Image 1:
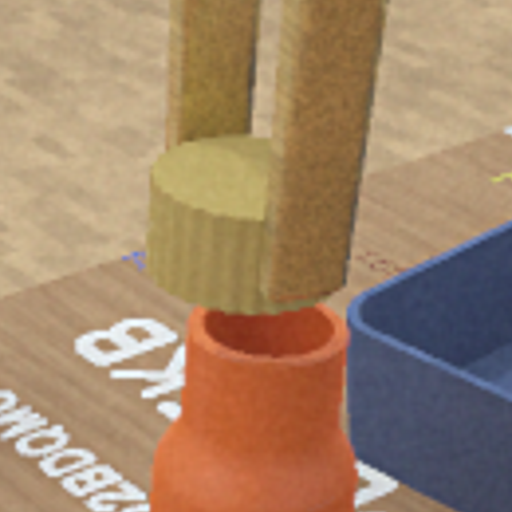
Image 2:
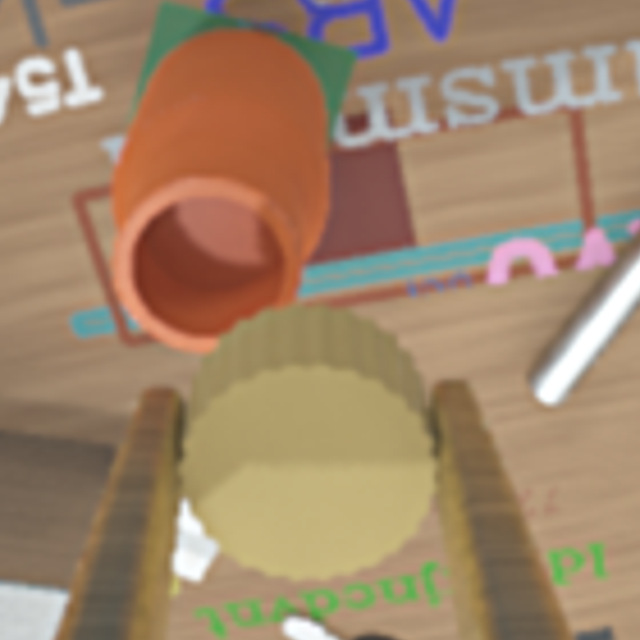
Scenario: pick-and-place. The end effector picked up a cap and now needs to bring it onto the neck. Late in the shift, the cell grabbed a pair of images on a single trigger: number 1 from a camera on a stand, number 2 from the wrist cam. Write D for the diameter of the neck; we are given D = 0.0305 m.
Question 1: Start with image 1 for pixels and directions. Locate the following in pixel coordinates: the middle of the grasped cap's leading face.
(245, 268)
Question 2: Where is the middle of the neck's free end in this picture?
(268, 325)
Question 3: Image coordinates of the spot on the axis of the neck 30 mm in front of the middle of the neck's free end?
(281, 181)
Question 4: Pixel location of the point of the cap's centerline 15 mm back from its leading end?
(251, 191)
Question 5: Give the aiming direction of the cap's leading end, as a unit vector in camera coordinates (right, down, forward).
[-0.11, 0.92, 0.38]
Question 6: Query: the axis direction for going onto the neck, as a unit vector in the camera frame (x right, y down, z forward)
[-0.11, 0.92, 0.38]
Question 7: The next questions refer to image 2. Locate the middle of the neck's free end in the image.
(207, 269)
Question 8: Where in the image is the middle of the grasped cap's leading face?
(307, 410)
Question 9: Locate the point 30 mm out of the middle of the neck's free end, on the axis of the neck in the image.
(192, 360)
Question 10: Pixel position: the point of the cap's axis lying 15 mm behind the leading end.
(308, 466)
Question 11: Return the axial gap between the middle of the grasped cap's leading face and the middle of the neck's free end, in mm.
21.5 mm
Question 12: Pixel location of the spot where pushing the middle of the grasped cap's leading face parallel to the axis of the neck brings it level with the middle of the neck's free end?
(307, 342)
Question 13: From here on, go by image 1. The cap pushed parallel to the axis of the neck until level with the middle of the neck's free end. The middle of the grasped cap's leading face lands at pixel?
(236, 374)
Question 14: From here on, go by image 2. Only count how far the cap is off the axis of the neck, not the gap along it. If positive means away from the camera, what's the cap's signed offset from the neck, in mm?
+11.9 mm
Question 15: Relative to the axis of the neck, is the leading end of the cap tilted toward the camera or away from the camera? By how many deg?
0°
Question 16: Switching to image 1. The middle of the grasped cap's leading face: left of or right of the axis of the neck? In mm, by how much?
Left, 5.2 mm
